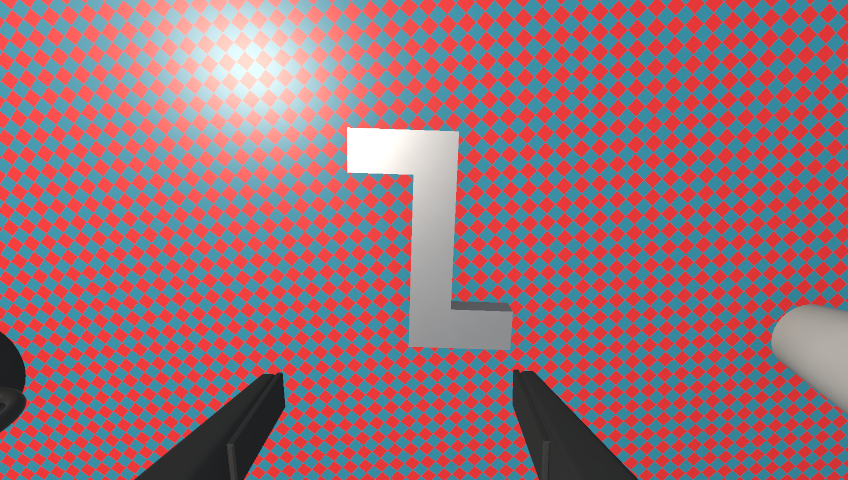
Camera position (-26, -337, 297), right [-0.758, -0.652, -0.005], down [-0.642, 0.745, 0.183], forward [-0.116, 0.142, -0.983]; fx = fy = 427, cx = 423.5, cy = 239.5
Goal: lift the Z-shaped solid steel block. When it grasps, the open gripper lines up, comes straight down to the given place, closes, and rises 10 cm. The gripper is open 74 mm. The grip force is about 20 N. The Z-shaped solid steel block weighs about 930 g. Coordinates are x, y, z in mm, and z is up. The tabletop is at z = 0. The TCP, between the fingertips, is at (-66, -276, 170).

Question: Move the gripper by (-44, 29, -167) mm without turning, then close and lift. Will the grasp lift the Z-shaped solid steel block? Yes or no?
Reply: No

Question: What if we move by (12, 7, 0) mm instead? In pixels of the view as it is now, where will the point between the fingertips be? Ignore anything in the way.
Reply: (355, 381)

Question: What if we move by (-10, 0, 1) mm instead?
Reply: (420, 407)
